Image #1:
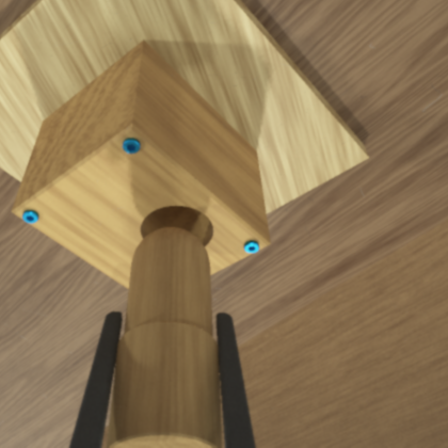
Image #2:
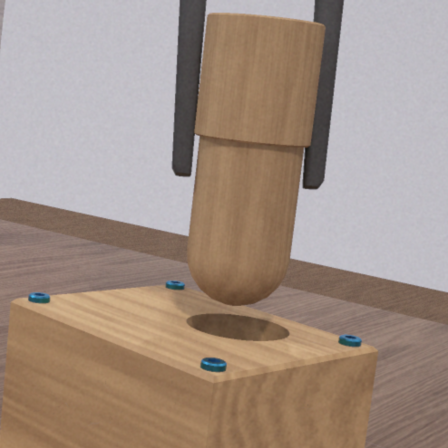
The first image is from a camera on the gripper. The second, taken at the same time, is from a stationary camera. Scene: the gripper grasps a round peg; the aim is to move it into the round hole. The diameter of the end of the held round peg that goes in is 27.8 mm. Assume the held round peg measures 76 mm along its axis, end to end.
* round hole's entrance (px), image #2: (237, 326)

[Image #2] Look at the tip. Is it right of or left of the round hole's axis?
left

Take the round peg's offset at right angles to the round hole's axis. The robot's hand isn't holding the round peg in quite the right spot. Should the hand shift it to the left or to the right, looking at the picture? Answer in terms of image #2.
It should shift it to the right.
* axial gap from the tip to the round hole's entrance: 5.6 mm

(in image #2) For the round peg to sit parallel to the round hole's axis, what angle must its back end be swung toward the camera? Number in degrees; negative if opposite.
0
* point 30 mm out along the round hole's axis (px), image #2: (250, 217)
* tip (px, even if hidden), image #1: (171, 237)
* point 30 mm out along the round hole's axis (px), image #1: (175, 298)
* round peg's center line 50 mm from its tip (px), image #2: (254, 119)

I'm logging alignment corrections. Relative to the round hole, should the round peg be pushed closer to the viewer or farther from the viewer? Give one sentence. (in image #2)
It should be pushed closer to the viewer.
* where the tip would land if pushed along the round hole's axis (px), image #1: (172, 226)
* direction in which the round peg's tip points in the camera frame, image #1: [0.01, -0.63, 0.78]
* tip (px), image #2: (232, 303)
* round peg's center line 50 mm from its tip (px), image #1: (167, 365)
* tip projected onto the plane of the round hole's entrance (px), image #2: (230, 323)
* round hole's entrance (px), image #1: (176, 231)
